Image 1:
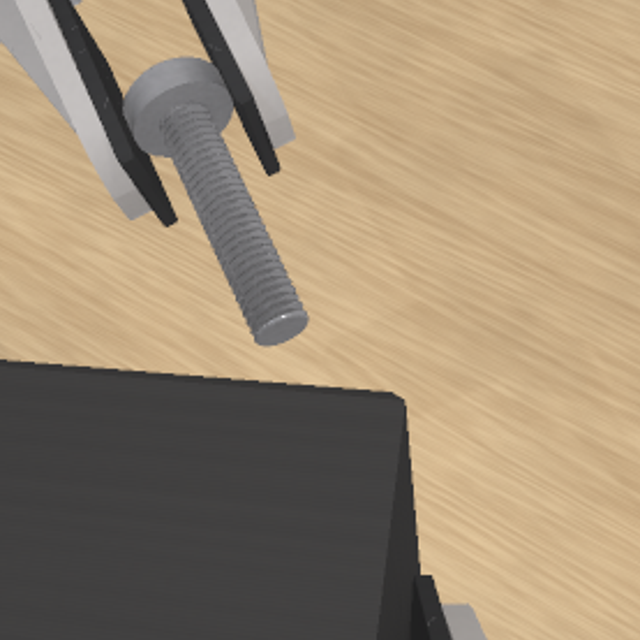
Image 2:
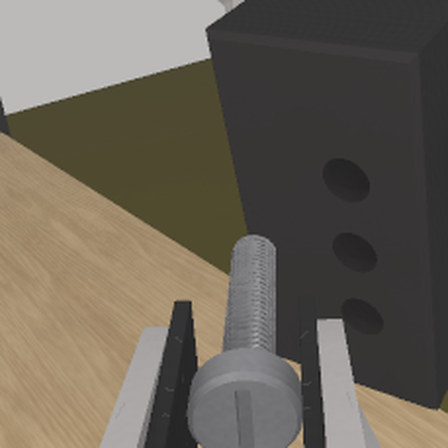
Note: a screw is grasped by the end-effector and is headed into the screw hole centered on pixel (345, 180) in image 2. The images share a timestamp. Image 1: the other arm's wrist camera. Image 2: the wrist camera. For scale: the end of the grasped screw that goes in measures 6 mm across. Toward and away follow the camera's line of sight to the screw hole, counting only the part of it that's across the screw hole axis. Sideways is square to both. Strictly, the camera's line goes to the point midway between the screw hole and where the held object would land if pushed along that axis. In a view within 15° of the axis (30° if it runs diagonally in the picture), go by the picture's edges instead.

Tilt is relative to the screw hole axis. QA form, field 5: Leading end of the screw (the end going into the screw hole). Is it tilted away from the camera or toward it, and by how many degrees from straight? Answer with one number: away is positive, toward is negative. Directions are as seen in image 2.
27.0°

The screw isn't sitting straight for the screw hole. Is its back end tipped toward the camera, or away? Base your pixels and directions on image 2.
Toward

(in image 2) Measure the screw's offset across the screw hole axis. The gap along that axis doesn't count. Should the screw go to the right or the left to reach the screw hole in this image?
The right

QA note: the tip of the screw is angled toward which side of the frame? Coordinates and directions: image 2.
Left

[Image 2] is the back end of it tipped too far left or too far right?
right

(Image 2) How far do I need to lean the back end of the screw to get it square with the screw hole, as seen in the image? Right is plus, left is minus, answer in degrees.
-19.4°

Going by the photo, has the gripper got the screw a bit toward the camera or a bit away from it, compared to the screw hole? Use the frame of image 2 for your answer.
A bit away from the camera, 5.5 mm.

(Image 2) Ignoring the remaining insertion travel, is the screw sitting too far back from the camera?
Yes.
